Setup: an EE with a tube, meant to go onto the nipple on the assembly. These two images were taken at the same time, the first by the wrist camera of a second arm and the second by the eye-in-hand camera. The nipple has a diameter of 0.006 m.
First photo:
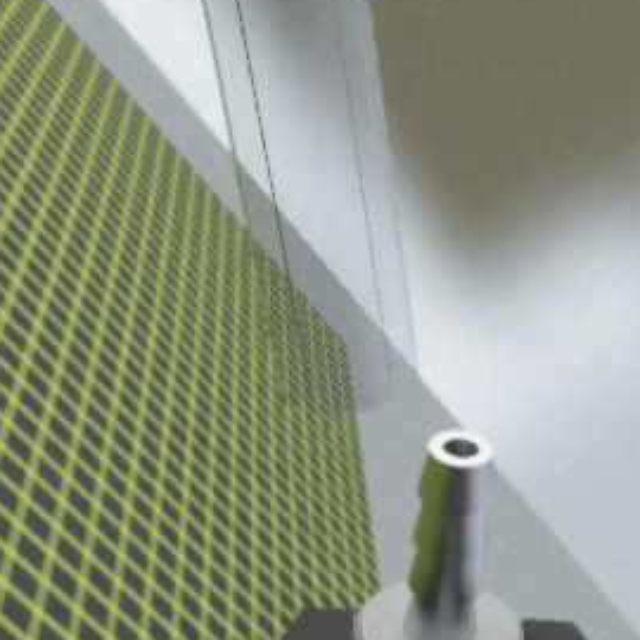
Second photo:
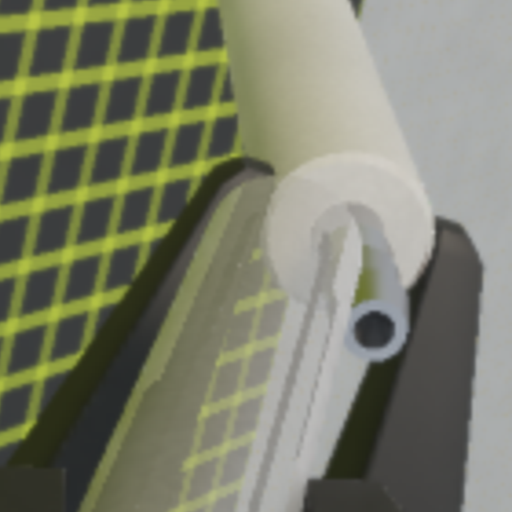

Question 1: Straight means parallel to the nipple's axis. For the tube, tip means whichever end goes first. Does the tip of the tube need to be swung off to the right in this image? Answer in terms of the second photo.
No.
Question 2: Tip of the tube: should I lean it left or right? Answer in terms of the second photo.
Left.
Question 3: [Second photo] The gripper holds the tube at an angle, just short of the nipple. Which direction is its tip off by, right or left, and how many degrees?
Right, 11 degrees
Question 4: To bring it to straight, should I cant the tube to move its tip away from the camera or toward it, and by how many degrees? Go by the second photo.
Tip toward the camera, 4°
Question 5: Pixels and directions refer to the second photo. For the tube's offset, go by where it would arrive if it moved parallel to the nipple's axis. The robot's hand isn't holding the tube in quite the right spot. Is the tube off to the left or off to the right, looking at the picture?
It's off to the left.
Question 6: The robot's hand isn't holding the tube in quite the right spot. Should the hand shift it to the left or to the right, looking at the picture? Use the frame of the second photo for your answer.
It should shift it to the right.
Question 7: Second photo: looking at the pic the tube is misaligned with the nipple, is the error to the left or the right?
to the left
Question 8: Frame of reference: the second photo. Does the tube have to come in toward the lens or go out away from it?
out
